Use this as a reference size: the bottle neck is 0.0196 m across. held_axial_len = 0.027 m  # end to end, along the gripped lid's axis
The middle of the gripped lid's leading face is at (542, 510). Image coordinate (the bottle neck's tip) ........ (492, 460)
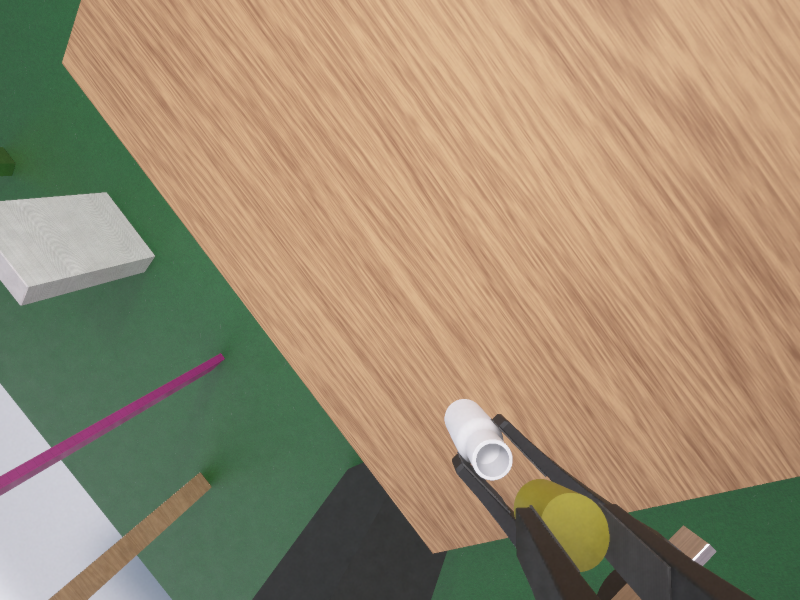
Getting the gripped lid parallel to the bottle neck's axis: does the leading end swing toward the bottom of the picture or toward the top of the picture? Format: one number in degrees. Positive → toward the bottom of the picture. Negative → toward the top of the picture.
-14.1
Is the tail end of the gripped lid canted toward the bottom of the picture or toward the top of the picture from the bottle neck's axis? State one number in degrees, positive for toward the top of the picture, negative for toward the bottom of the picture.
14.1
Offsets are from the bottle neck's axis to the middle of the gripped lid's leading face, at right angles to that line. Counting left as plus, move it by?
12 mm
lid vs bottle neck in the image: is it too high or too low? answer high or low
low
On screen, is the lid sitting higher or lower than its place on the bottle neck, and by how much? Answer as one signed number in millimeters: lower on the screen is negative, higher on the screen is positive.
-8 mm
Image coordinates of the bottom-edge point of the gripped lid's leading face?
(545, 543)
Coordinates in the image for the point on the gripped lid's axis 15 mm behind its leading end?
(559, 521)
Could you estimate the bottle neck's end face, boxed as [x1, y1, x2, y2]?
[472, 439, 512, 480]
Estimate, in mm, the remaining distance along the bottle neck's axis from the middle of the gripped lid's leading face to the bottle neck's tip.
30 mm
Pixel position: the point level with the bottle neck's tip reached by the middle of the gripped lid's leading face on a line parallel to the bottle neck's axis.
(517, 477)
